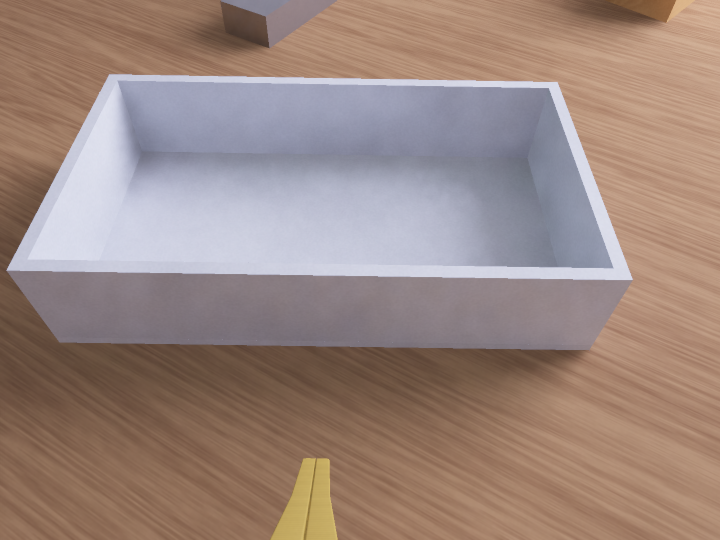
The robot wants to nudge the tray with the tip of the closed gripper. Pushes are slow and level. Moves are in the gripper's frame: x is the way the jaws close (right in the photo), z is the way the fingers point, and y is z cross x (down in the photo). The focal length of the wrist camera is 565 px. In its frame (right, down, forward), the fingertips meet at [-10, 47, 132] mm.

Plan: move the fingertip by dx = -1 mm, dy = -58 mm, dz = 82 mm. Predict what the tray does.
It slides along with almost no turn.

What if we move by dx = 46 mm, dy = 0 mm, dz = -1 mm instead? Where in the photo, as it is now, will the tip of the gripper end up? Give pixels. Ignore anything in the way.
[515, 478]

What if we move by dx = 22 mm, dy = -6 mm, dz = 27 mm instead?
[402, 394]

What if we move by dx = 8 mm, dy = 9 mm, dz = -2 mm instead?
[348, 513]

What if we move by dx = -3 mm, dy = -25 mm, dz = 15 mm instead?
[308, 347]
